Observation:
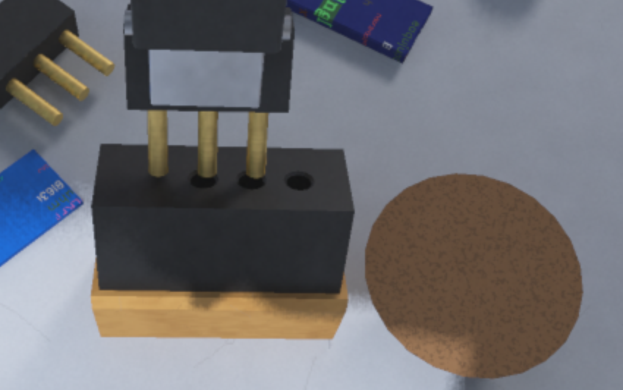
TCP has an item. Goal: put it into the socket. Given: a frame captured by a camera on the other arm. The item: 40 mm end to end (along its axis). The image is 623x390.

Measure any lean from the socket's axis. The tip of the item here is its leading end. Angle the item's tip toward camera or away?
away
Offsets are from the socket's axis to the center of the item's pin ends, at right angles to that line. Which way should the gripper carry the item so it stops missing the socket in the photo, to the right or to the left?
It should carry it to the right.
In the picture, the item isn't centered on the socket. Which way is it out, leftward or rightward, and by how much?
Leftward, 11.0 mm
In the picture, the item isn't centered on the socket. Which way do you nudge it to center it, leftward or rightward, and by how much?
Rightward, 11.0 mm
